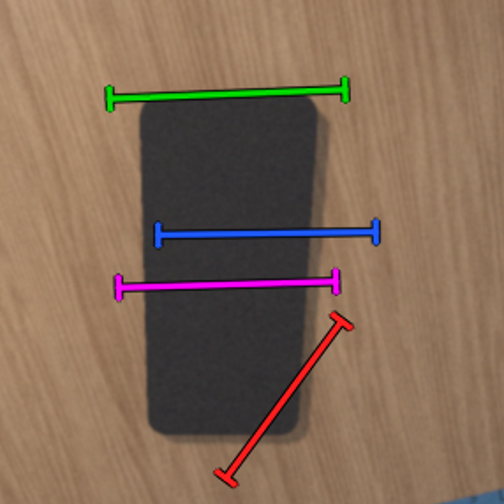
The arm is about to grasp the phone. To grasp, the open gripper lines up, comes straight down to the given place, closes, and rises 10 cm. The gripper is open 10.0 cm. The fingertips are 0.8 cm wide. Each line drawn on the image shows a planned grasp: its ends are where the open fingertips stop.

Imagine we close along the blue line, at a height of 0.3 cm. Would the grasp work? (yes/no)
no
